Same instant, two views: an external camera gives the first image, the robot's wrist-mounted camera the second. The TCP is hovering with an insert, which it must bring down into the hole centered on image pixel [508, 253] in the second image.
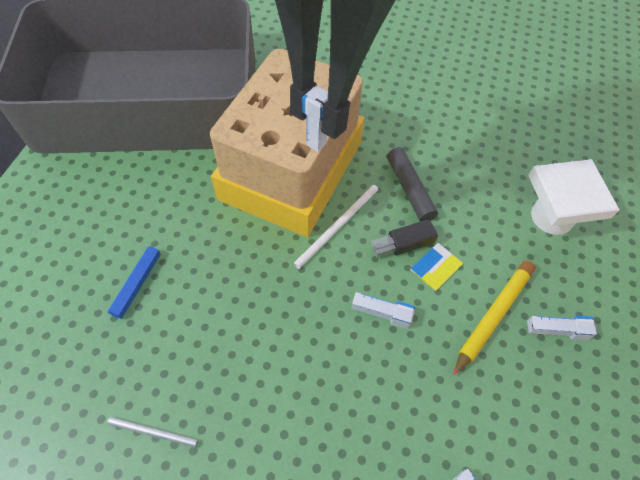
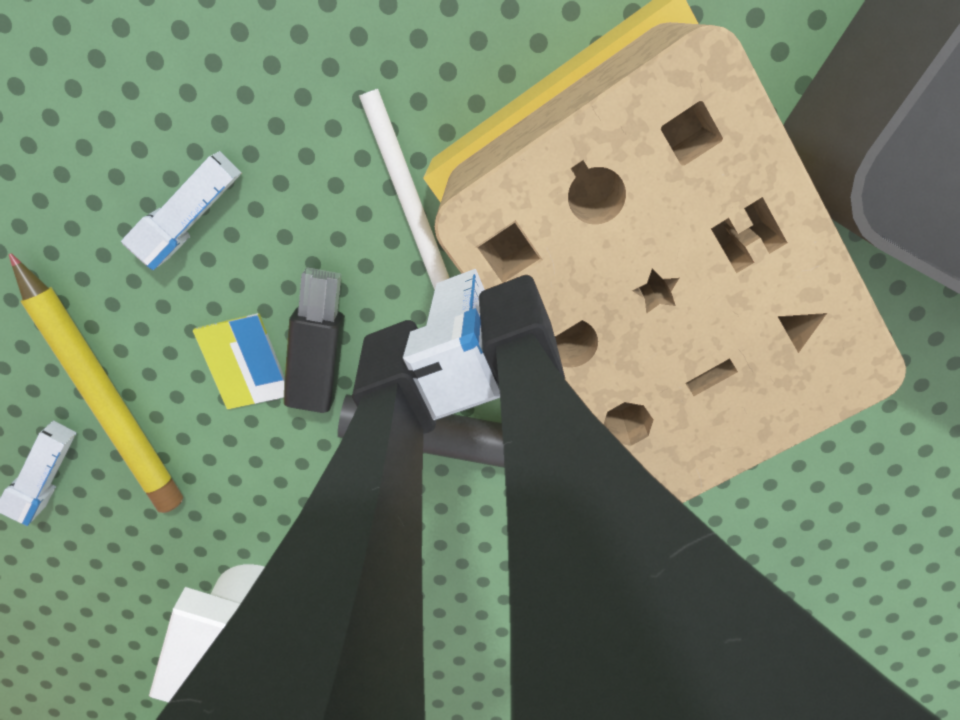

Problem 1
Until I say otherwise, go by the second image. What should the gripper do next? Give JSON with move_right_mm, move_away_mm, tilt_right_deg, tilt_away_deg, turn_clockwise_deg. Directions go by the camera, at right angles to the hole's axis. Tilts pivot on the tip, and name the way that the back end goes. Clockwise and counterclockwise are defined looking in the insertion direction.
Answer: {"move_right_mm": 9.4, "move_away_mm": -6.0, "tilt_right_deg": 0, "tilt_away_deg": 0, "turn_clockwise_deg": -13}
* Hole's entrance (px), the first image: [301, 149]
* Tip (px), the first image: [316, 144]
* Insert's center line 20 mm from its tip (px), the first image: [317, 122]
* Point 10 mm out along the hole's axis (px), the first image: [301, 139]
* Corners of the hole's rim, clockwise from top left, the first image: [298, 141], [312, 146], [305, 157], [291, 152]
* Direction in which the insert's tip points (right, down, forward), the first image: [-0.02, 0.50, 0.87]
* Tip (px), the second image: [464, 294]
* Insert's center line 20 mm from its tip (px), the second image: [459, 329]
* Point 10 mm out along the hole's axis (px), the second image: [509, 267]
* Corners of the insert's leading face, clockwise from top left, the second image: [436, 283], [475, 268], [491, 305], [452, 319]
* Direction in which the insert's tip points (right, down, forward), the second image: [0.03, -0.42, 0.91]
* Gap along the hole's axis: 12 mm
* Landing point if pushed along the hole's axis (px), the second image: [466, 276]
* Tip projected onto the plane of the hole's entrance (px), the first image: [316, 156]
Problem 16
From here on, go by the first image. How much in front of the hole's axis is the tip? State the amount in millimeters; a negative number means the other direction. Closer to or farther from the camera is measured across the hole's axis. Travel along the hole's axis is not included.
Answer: +6
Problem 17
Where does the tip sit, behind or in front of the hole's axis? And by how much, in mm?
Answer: In front, 6 mm
